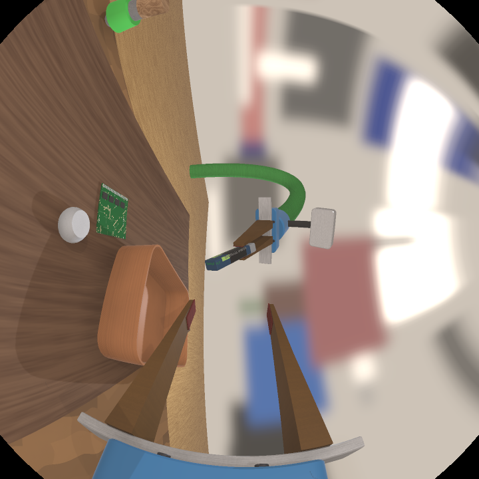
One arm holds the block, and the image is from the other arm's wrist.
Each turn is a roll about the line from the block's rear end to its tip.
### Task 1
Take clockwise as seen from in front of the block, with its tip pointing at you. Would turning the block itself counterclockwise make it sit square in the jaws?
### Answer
No
